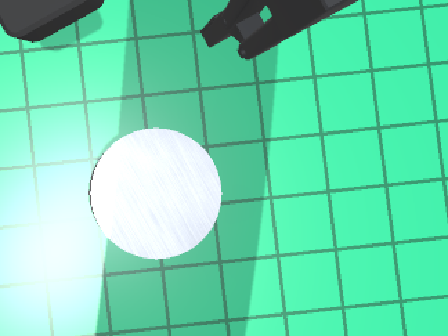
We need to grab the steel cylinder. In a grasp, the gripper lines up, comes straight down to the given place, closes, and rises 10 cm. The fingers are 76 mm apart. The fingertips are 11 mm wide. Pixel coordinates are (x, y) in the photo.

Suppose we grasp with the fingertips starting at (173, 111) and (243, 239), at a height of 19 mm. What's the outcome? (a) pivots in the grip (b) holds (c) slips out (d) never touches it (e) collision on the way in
c
